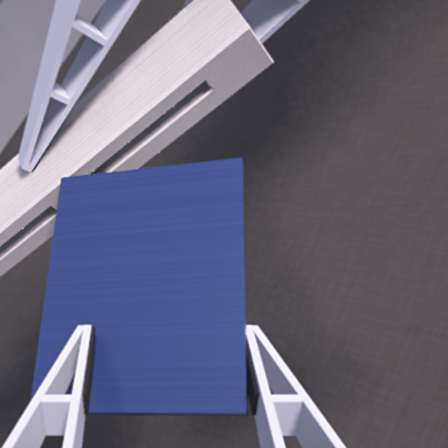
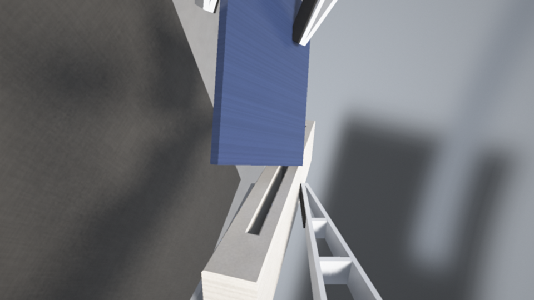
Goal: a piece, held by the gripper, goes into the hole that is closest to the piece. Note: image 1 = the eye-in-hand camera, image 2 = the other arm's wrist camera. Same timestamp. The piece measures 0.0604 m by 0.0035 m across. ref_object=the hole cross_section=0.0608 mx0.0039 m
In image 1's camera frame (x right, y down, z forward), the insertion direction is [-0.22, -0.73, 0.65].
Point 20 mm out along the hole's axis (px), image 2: [275, 145]
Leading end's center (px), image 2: [265, 165]
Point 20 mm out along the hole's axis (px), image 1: [148, 183]
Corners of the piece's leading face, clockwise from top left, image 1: [61, 177], [242, 157], [243, 163], [65, 182]
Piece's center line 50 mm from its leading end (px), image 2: [272, 45]
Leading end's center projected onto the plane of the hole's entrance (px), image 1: [141, 150]
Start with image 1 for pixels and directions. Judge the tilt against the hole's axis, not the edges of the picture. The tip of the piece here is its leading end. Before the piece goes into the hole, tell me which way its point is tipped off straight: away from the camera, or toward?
Toward
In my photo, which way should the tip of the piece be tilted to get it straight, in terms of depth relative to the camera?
Away from the camera
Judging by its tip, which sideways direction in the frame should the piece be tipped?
Left
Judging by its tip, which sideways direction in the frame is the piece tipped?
Right
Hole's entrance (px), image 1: [135, 145]
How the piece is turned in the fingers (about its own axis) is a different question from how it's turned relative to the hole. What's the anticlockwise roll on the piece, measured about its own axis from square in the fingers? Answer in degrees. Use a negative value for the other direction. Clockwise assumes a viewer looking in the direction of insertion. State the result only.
+15
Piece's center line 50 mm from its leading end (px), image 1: [140, 316]
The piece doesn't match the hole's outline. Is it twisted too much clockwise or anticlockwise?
clockwise
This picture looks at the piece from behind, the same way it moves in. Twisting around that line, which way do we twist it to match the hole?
Counterclockwise.
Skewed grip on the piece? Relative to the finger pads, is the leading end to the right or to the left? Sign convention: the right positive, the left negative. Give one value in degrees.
+3
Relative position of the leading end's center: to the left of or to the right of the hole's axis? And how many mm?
Right, 1.5 mm
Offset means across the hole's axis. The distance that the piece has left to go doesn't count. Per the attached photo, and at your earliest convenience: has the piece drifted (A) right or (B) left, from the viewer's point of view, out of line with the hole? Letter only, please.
A
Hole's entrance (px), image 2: [273, 189]
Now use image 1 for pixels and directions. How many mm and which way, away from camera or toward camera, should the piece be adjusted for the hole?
3.3 mm toward the camera.
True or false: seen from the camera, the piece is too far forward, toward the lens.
False
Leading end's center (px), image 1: [149, 170]
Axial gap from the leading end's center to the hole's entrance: 10.7 mm
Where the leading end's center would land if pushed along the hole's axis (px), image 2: [264, 188]
